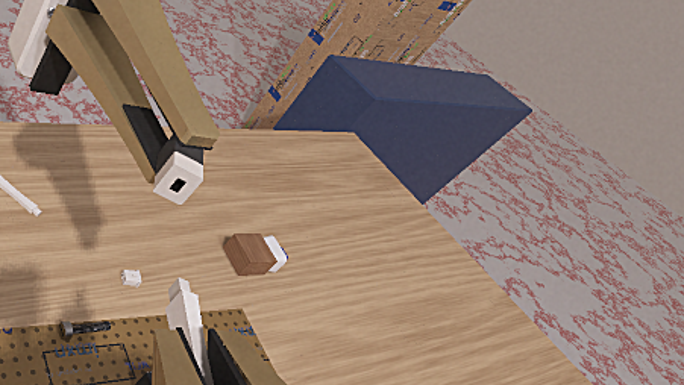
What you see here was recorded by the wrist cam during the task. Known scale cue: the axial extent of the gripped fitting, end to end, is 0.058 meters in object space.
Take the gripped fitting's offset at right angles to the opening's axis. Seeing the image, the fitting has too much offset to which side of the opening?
The right
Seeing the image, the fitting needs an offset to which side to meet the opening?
The left
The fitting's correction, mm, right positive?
-2.2 mm
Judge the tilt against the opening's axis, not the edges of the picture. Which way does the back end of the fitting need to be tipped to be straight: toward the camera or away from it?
The back end needs to be tipped away from the camera.
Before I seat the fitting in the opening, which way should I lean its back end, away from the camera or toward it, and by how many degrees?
Away from the camera, by 5 degrees.
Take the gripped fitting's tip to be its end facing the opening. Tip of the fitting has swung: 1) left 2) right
1
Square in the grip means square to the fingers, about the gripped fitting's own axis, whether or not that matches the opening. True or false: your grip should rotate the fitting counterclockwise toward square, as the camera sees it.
True
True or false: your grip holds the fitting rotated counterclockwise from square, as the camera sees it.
False
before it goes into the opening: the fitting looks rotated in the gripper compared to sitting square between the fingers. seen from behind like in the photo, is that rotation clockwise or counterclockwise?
clockwise
